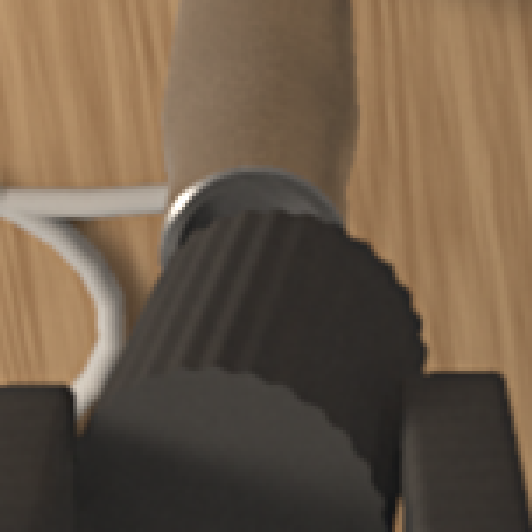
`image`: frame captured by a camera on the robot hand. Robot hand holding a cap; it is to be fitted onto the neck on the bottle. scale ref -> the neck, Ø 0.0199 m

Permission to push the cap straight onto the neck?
Not yet. Swing the cap's back end 12° to the right, pivoting on its leading end. Shift the cap 3.4 mm to the left and 0.9 mm away from the viewer. Then slide it straight on.

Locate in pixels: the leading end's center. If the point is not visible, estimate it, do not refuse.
(287, 340)

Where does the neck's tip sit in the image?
(254, 256)

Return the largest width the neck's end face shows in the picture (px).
191

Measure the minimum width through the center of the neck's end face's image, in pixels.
175

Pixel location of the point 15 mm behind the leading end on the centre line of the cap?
(249, 449)

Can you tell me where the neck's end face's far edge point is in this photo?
(252, 344)

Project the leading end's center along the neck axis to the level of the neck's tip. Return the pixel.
(288, 249)
